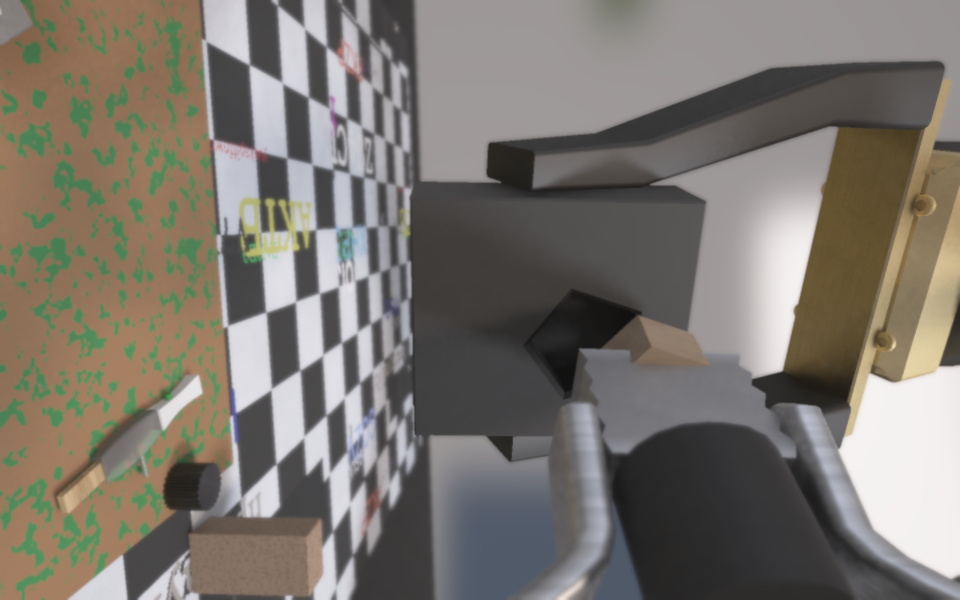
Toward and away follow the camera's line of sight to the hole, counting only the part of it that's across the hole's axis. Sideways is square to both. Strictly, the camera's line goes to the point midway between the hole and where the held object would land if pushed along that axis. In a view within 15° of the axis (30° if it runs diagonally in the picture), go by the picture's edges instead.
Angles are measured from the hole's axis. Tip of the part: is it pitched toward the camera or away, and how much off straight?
Toward, 9°
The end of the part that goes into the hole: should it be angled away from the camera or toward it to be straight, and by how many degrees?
Away from the camera, 9°
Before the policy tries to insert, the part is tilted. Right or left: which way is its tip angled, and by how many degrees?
Right, 6 degrees
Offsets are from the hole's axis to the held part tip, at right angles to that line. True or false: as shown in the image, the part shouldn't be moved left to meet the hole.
False
